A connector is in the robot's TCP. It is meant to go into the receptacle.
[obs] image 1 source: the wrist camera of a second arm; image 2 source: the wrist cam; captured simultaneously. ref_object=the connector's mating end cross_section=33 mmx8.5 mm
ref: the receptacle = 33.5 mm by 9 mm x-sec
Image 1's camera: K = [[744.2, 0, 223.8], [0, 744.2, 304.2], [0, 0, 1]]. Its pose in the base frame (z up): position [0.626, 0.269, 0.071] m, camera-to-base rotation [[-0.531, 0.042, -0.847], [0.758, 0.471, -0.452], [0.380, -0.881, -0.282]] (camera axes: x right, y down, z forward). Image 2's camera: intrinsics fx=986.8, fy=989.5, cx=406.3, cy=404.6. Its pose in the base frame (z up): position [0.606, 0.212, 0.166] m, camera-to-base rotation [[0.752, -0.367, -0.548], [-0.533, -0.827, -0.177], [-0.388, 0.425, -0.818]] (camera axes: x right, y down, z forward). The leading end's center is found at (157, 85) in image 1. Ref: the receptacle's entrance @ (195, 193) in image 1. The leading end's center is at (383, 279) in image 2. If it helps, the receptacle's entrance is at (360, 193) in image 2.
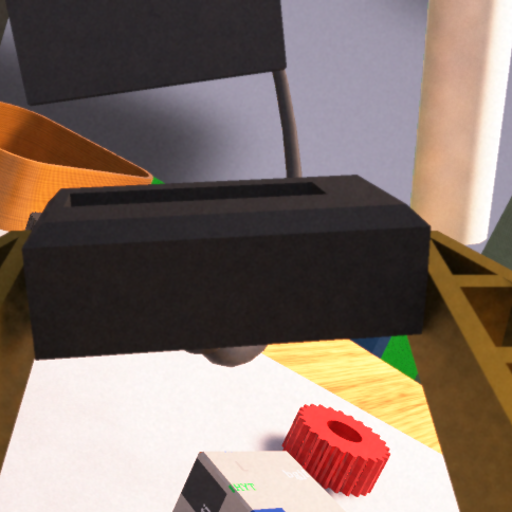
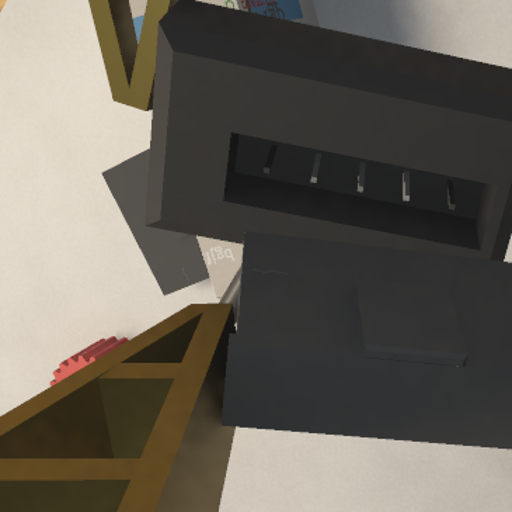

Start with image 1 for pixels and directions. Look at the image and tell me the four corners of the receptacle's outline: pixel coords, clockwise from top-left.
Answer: (69, 193), (312, 181), (327, 194), (63, 207)
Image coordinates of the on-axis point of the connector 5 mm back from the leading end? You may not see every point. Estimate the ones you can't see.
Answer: (151, 46)
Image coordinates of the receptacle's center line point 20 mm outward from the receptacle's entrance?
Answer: (188, 32)
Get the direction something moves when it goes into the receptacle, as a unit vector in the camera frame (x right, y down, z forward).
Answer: [0.03, 0.94, 0.33]
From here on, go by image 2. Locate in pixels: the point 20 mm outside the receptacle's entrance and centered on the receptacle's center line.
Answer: (353, 262)
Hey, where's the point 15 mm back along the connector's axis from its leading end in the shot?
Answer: (395, 344)
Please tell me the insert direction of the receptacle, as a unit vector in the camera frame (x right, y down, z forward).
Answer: [-0.01, -0.55, 0.83]
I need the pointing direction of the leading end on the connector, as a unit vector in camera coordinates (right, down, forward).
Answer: [-0.11, -0.56, 0.82]
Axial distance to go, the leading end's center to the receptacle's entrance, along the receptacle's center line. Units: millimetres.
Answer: 13.6 mm
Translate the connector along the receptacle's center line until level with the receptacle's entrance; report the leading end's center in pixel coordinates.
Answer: (384, 232)
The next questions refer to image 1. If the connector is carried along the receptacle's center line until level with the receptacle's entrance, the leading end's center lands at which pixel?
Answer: (163, 188)
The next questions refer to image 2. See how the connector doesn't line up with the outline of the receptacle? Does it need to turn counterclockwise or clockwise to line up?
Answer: clockwise
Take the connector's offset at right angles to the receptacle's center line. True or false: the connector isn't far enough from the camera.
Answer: False
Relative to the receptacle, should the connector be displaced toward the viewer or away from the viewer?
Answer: Toward the viewer
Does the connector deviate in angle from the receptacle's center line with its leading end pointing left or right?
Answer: Left
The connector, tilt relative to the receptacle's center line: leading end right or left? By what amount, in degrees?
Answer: 6° left
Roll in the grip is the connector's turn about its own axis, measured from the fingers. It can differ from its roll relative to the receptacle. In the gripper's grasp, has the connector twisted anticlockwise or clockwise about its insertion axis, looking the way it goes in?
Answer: Clockwise
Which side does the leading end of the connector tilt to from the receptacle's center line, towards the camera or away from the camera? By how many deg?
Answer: 0°
